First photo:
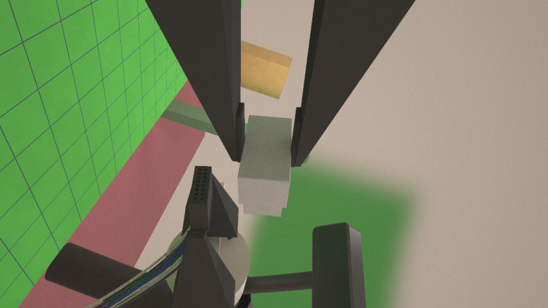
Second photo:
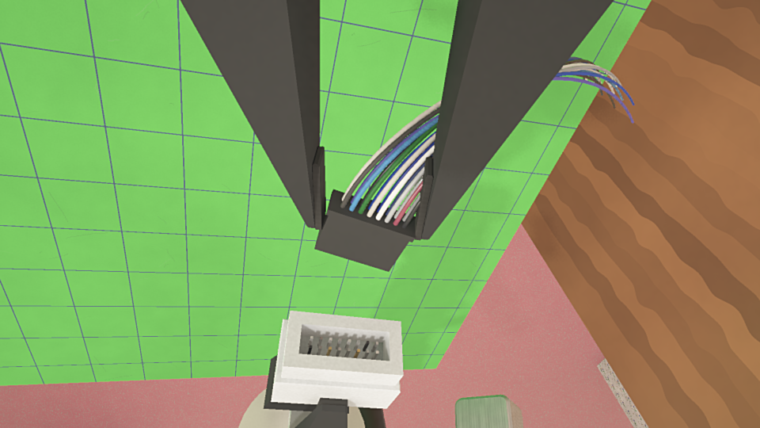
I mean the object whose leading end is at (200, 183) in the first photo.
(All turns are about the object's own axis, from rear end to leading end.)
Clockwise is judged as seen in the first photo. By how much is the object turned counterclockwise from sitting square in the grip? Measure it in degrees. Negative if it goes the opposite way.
1

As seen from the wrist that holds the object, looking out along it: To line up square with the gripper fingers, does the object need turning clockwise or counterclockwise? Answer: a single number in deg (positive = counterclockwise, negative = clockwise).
1

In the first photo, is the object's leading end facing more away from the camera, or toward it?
toward
